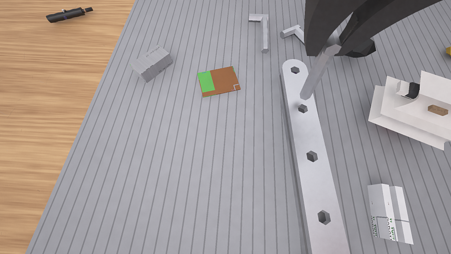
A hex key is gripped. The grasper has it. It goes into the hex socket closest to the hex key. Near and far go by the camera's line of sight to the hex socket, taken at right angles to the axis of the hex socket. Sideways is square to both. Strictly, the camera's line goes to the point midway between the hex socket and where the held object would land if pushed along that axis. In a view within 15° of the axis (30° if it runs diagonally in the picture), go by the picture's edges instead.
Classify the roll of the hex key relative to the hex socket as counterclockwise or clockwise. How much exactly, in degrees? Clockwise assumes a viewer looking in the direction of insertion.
Clockwise, 2°
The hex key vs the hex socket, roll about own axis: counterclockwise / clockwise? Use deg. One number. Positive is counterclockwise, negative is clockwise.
-2
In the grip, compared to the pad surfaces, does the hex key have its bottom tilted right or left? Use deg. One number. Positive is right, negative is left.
7
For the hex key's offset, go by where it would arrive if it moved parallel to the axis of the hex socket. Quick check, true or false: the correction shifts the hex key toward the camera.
True
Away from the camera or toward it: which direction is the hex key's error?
Away from the camera.
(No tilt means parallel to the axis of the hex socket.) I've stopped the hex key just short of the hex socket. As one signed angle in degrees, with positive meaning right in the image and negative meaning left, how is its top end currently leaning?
-5°
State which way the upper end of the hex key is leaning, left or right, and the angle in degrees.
Left, 5 degrees
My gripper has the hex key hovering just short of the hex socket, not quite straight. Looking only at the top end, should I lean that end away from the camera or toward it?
Away from the camera.
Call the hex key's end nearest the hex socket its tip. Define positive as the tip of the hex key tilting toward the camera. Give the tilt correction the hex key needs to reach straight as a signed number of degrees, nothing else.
5
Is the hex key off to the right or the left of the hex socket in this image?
The left
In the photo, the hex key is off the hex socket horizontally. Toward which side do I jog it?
The right side
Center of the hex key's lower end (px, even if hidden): (304, 96)
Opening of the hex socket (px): (302, 108)
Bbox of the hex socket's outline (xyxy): [297, 104, 307, 113]
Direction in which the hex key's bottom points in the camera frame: [0.13, 0.39, 0.91]
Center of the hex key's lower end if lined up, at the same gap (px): (306, 103)
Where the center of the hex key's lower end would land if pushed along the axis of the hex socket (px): (301, 101)
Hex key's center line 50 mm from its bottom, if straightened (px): (338, 50)
